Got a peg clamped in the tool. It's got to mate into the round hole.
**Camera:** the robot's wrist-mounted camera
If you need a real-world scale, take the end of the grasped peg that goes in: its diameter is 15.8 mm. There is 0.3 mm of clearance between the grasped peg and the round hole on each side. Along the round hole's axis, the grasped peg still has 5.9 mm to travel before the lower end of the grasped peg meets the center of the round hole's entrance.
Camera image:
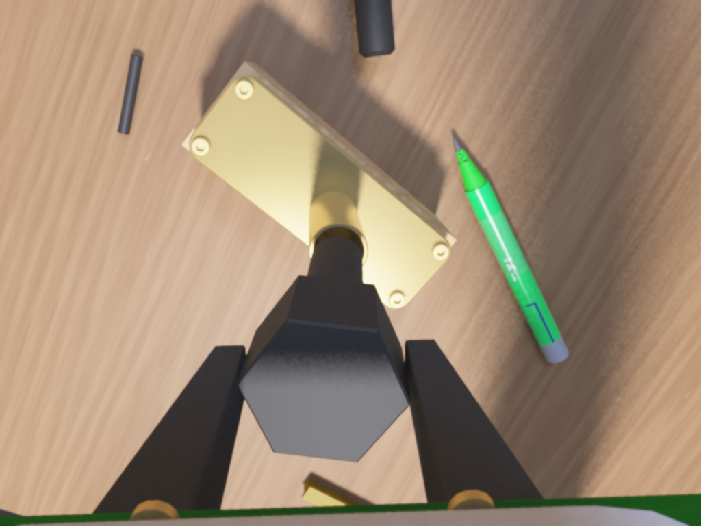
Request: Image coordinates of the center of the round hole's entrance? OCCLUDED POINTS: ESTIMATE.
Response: (338, 251)
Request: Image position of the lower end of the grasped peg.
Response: (337, 259)
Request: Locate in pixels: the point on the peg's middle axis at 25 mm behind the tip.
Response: (334, 288)
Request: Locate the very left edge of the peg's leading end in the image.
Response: (318, 261)
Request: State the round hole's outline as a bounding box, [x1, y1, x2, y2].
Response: [312, 226, 364, 276]
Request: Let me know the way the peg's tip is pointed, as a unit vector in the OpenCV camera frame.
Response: [0.01, -0.31, 0.95]
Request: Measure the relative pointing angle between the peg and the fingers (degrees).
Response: 4
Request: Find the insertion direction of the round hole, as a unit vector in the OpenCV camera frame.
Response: [-0.06, -0.31, 0.95]
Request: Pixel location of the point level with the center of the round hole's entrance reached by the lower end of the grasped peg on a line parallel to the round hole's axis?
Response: (336, 253)
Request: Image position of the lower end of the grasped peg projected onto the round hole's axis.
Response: (339, 257)
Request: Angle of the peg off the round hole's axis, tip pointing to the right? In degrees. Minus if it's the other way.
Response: +4
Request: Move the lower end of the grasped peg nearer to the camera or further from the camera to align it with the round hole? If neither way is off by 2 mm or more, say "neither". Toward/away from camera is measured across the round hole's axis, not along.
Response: neither
